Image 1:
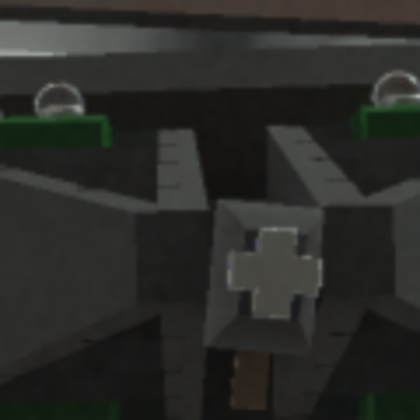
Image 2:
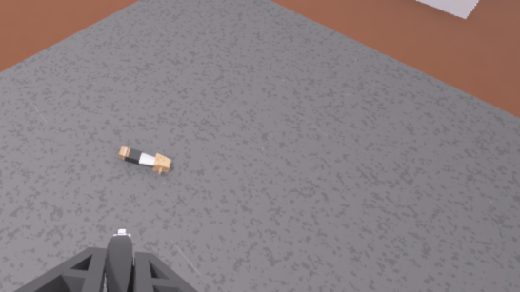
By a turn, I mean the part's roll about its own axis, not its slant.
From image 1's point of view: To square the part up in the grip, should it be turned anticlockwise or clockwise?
Anticlockwise
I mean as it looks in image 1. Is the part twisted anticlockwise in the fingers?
No
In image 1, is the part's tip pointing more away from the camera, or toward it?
Toward
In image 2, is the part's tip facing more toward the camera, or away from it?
Away
